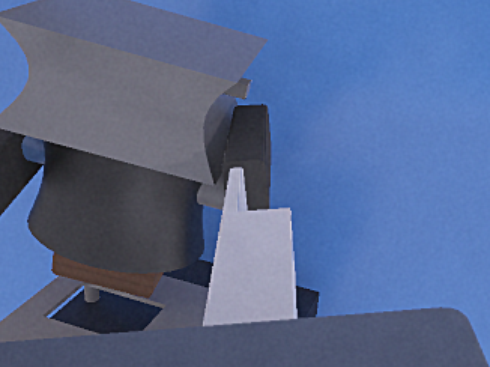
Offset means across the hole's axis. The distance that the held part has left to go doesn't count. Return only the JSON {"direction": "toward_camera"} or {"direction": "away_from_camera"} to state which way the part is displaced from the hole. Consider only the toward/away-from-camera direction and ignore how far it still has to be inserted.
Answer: {"direction": "away_from_camera"}

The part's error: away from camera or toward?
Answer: Away from the camera.

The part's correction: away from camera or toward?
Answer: Toward the camera.

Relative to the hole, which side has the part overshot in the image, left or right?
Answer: Right

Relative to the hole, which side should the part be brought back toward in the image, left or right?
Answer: Left

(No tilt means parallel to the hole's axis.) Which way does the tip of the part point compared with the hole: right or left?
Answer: Left

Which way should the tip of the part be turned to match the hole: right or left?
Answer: Right

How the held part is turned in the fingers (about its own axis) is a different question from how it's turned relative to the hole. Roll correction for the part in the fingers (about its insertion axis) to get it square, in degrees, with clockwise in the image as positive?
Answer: -8°

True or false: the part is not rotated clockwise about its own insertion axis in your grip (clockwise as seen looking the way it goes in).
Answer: False

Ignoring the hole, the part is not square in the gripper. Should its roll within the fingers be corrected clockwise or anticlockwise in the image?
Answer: Anticlockwise

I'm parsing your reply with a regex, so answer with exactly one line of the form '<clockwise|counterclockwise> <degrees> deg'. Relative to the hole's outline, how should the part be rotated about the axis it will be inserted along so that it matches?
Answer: clockwise 13 deg
